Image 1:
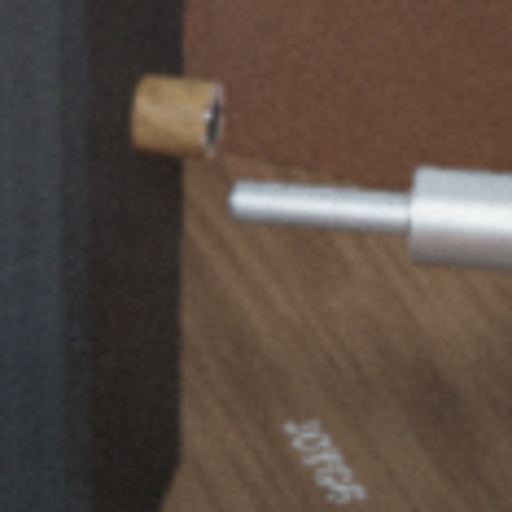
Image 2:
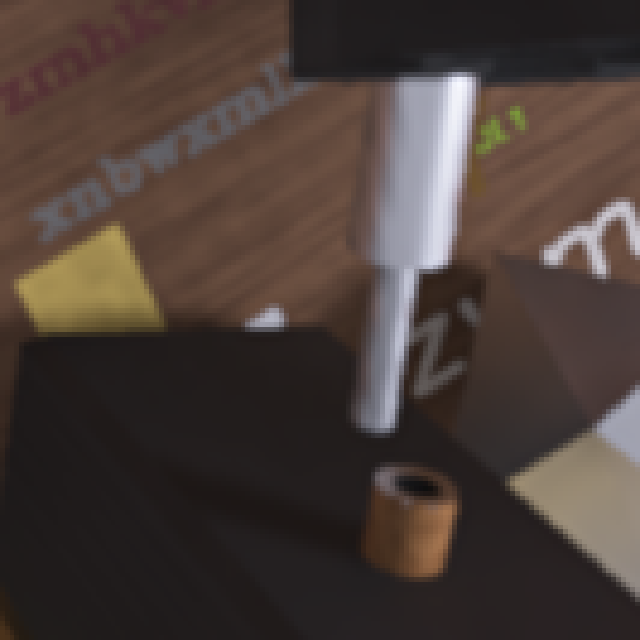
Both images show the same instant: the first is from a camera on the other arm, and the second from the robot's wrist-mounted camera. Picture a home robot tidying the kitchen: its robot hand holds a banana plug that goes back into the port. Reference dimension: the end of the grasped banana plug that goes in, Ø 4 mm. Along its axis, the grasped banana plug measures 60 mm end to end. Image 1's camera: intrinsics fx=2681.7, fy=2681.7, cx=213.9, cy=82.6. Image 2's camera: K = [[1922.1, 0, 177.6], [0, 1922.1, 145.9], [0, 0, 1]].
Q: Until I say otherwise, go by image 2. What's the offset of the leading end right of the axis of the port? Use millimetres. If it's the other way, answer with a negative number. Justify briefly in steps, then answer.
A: Leading end at (370, 426), port at (416, 486)
Gap along the axis ≈ 1.8 mm
Pushed straight in, it lands at (367, 443)
Its miss has a component of 56.9 px left
Scale that way ≈ 10.96 px/mm
Offset = 56.9 / 10.96 = 5.2 mm
So: -5.2
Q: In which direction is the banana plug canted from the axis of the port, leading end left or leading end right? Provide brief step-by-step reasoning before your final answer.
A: Leading end at (370, 426)
30 mm back along its center line: (417, 124)
If it were straight, that would be at (431, 122)
The difference has a component of 13.7 px left
At about 11.32 px/mm, that's 13.7 / 11.32 = 1.2 mm
Its back end leans asin(1.2 / 30) = 2° that way, so its leading end points right
So: right
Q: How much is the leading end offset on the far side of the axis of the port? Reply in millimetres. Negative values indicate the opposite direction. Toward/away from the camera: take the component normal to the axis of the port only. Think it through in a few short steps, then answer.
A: Image 2: leading end at (370, 426), port at (416, 486)
Image 1: leading end at (231, 201), port at (213, 122)
Let g be the gap along the axis, d the offset away from image 2's camera, and s the offset to the right in image 2
s ≈ -5.2 mm
In image 2 it looks 4.5 mm out along the axis: 0.9 g + 0.43 d + 0.01 s = 4.5
In image 1 it looks 7.5 mm across the axis (down is positive): 0.99 d - 0.15 s = 7.5
Solving: g = 1.8 mm, d = 6.8 mm
So: +6.8
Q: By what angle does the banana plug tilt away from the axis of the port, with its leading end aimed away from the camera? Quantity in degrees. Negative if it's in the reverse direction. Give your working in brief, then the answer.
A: Leading end at (370, 426)
30 mm back along its center line: (417, 124)
If it were straight, that would be at (431, 122)
The difference has a component of 4.1 px toward the camera
At about 2.86 px/mm, that's 4.1 / 2.86 = 1.4 mm
Its back end leans asin(1.4 / 30) = 3° that way, so its leading end points away from the camera
So: +3
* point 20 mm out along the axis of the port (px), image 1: (419, 146)
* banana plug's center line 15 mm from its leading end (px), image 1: (384, 214)
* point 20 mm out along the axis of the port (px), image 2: (459, 281)
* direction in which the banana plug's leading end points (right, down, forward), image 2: [-0.10, 0.94, 0.33]
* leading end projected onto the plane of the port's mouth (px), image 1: (213, 199)
